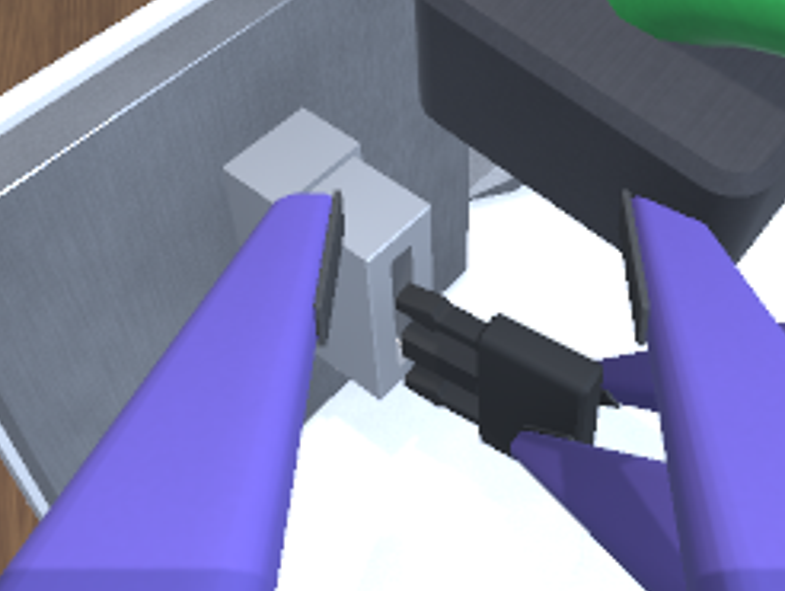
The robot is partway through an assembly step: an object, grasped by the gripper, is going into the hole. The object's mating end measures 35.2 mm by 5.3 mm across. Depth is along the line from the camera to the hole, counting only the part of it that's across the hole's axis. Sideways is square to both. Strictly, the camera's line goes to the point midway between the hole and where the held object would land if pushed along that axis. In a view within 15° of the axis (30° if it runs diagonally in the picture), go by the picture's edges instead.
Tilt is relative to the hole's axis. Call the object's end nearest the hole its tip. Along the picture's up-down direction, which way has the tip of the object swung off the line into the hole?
Downward

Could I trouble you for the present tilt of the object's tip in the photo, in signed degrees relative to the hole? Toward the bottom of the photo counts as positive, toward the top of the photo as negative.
+7°

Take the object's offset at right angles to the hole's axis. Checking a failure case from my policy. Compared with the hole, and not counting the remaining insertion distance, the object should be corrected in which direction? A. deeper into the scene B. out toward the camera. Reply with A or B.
B

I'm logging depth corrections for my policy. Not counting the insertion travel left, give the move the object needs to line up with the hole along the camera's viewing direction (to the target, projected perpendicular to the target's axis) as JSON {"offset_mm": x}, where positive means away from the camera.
{"offset_mm": -5}

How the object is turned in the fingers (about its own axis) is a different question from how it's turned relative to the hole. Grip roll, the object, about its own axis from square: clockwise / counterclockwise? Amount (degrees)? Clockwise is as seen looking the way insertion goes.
Clockwise, 9 deg

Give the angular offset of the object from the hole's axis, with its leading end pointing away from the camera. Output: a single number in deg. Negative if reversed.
-3

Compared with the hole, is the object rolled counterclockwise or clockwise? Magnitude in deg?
Counterclockwise, 1 deg

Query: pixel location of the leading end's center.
(406, 336)

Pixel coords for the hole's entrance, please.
(404, 309)

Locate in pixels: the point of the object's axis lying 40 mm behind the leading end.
(577, 426)

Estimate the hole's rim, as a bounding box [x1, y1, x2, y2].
[390, 243, 417, 368]

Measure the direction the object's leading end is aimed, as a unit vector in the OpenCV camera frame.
[-0.85, -0.40, 0.35]

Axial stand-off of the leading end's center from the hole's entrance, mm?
2 mm

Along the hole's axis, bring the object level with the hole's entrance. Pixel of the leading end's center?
(400, 331)
